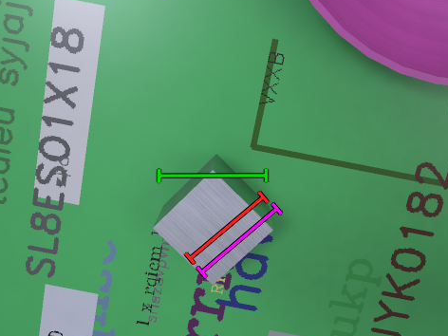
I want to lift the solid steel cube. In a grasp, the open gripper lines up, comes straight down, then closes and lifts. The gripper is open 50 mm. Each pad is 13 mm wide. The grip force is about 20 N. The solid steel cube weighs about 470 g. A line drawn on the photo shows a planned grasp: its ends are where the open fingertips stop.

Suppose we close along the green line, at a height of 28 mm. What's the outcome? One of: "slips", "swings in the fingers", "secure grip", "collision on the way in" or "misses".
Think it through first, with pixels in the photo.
Open fingertips: (158, 175) and (266, 175)
Way in: clear.
The fingers overlap it by 11 mm from their tips.
They meet a corner or a slope.
That's too steep for friction to hold.
Answer: slips
